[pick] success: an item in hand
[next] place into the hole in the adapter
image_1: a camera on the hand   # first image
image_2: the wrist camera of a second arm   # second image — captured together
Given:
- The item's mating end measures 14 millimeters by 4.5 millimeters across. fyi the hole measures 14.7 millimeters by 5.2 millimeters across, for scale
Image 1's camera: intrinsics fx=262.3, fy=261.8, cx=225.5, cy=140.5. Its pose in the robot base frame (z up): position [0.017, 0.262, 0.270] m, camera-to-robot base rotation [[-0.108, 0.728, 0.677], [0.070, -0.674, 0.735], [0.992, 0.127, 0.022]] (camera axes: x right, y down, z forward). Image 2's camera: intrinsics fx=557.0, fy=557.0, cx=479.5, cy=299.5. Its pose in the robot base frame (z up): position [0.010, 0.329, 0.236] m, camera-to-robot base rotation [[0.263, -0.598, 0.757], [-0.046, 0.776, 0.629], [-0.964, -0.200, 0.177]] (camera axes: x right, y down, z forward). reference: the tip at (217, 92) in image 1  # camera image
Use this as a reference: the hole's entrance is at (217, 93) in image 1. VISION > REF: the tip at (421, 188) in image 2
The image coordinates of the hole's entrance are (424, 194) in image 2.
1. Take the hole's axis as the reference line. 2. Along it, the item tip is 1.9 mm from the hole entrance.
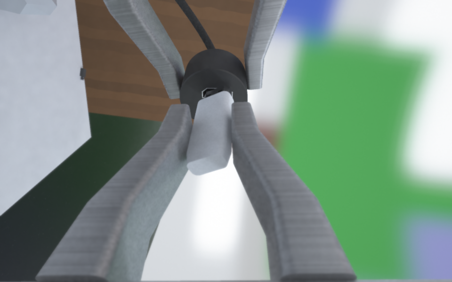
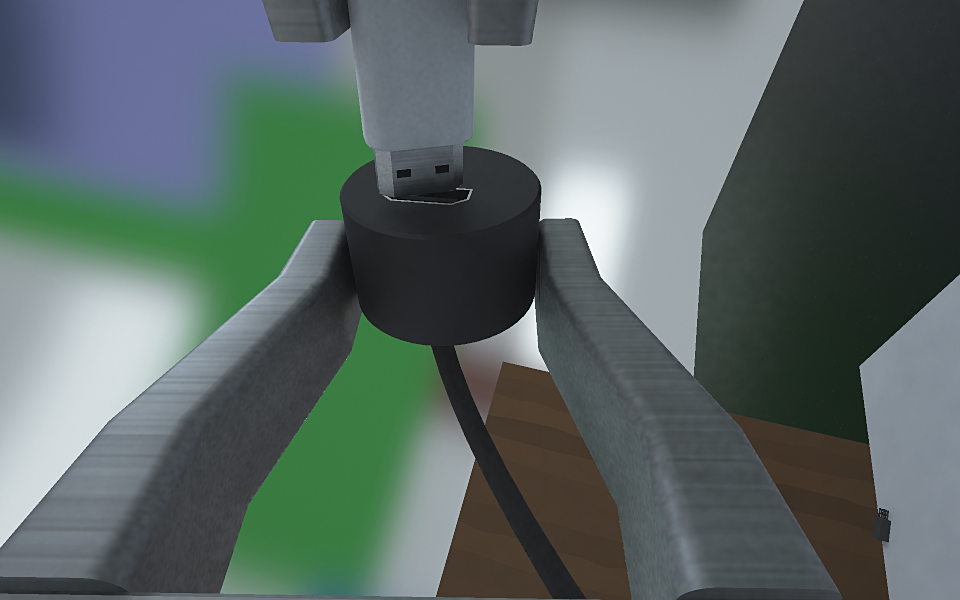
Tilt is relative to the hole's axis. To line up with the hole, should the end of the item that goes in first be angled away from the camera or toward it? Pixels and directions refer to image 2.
toward
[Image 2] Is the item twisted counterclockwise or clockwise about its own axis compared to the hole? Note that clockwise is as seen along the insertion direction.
counterclockwise
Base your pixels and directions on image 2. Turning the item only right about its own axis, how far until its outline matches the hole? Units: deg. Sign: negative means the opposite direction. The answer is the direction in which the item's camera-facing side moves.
-26
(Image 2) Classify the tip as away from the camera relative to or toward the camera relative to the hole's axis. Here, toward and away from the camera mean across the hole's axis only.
toward
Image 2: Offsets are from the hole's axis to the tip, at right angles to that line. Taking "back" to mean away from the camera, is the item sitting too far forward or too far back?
too far forward
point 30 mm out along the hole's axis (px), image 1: (214, 131)
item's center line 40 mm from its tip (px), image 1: (209, 147)
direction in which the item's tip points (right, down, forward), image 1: [0.05, -0.66, 0.75]
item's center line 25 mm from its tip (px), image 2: (412, 25)
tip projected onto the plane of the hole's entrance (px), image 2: (422, 199)
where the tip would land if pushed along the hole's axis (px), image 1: (217, 90)
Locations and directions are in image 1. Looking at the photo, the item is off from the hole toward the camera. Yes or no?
Yes
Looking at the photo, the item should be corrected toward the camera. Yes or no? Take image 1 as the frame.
No
